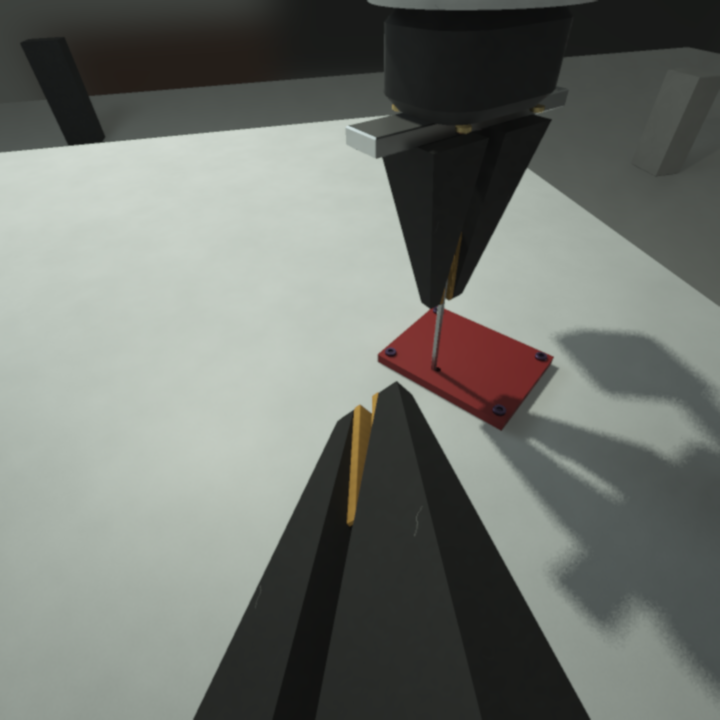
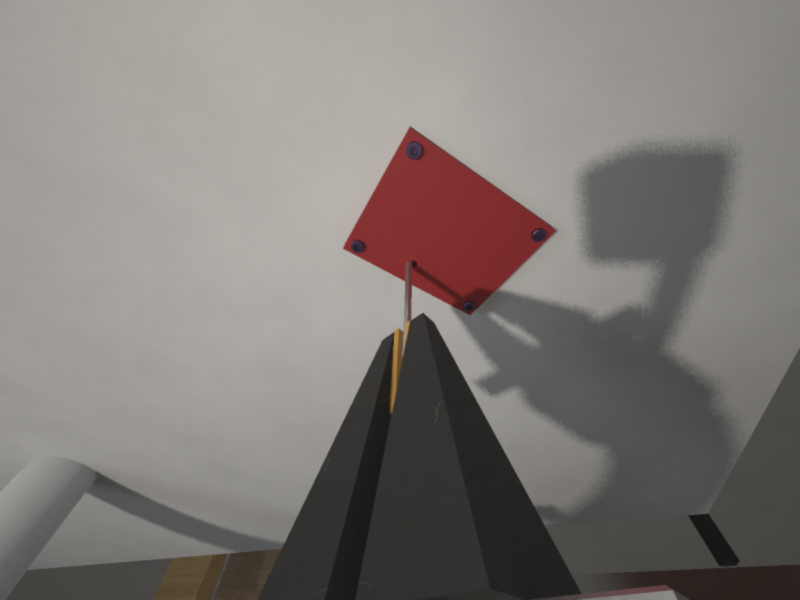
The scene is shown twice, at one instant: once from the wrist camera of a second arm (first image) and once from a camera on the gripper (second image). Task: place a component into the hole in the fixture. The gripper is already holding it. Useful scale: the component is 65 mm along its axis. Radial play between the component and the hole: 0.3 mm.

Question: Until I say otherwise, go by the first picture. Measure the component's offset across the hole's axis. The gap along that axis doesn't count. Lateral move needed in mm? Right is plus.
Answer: 2.3 mm
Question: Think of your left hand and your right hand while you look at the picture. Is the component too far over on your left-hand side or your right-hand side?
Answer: It's too far over on the left-hand side.
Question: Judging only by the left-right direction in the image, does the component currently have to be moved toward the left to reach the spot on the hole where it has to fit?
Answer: No
